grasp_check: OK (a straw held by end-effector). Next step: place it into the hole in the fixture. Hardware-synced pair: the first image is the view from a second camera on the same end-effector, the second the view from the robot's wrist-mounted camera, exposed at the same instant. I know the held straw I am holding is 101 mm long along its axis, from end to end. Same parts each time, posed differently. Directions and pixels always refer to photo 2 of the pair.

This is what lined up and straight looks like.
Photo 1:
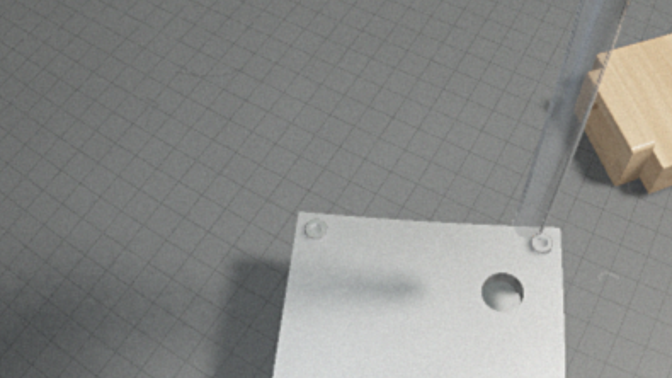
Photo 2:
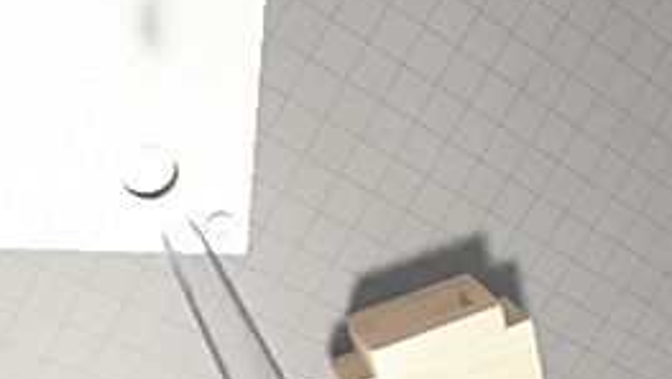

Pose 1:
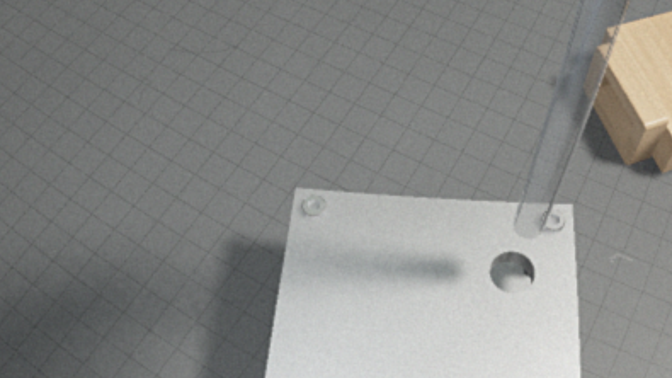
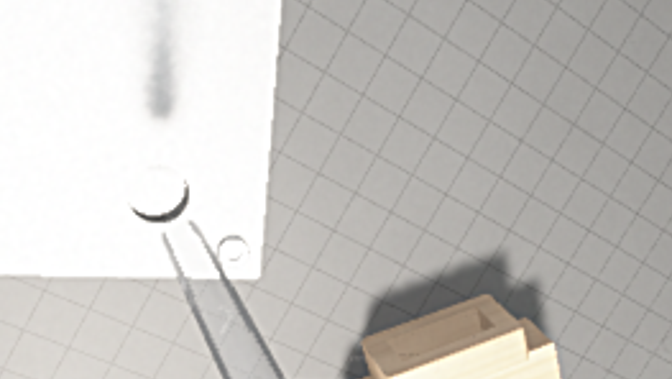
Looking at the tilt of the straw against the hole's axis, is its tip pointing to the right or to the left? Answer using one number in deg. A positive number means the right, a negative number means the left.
0
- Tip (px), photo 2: (182,237)

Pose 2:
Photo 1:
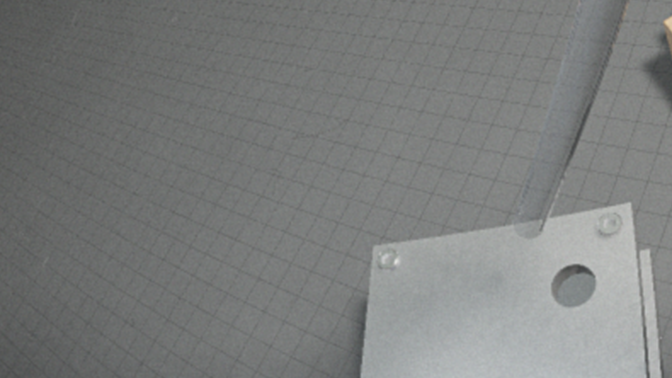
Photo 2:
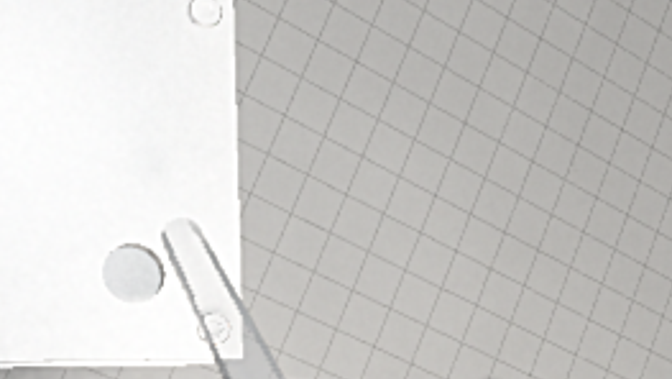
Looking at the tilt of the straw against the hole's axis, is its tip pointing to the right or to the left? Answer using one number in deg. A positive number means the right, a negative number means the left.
-1
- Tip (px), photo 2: (182,237)
